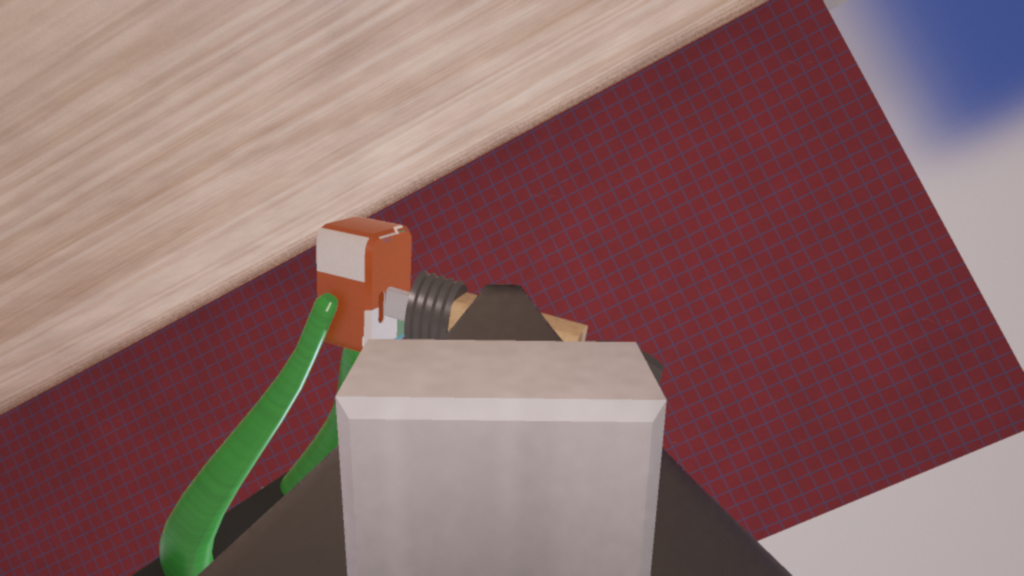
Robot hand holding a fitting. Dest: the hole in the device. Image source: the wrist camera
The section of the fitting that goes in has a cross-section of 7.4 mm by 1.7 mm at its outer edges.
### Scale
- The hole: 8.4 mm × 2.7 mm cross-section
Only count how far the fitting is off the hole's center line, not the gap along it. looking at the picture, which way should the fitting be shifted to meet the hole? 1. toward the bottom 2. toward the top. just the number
1

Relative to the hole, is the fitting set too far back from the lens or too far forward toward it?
Too far forward toward the lens, 6 mm.

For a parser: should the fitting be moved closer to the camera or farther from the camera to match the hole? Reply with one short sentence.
It should be moved farther from the camera.

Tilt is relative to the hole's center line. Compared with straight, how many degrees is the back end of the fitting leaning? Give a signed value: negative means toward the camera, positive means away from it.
+8°

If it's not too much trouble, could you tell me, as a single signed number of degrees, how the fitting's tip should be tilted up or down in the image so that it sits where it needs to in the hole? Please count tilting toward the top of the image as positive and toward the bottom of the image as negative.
-2°

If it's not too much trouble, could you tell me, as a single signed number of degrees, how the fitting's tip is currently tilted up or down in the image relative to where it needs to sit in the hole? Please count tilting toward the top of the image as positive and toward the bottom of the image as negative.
+2°
